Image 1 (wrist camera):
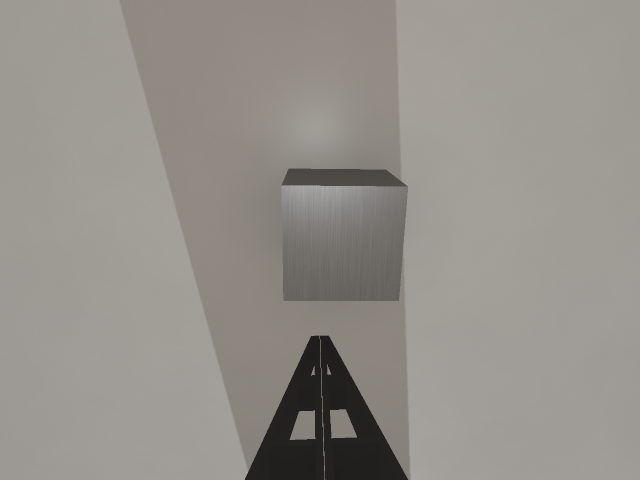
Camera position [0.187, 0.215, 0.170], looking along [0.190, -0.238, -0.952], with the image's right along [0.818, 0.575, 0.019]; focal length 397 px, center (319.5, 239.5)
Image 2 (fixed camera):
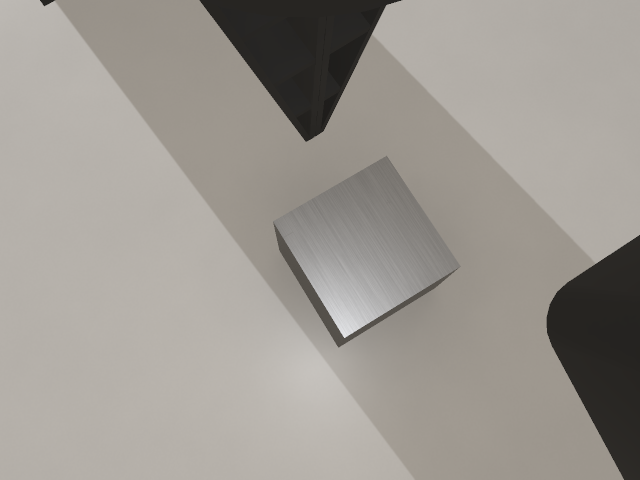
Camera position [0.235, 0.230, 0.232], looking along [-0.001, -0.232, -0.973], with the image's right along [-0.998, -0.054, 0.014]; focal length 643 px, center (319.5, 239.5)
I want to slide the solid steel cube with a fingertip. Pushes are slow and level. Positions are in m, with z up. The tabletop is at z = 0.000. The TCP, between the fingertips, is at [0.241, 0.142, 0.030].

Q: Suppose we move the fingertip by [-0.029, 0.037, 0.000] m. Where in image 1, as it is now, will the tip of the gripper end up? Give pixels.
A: [314, 236]

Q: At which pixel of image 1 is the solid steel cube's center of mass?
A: [339, 229]

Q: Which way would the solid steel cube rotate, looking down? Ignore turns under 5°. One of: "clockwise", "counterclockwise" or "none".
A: clockwise

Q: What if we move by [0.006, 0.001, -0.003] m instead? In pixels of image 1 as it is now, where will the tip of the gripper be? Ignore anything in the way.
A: [333, 347]
